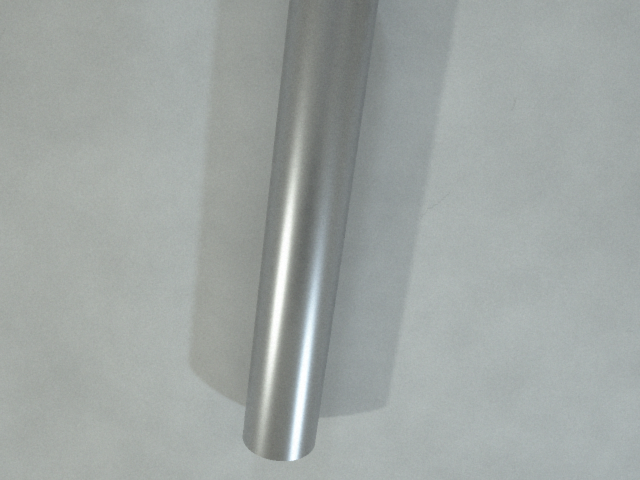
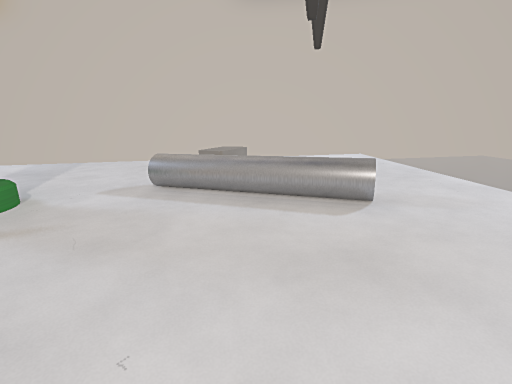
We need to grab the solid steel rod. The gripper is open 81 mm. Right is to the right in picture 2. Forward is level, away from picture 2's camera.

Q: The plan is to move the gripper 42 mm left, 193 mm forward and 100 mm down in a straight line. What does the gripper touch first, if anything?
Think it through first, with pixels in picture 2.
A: Path of the gripper's tip: (315, 36) to (260, 144)
Height above the table: 132 mm to 32 mm
Nothing is in the way.
Answer: Nothing
